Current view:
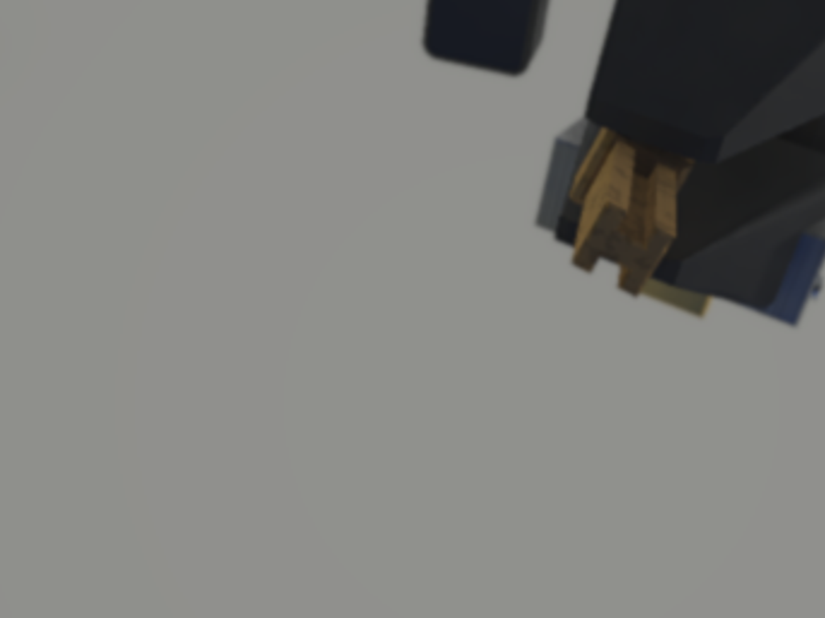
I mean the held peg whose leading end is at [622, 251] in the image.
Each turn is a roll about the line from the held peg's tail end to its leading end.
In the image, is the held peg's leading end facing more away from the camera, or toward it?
toward
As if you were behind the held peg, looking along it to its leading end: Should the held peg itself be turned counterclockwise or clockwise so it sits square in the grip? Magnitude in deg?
14° clockwise
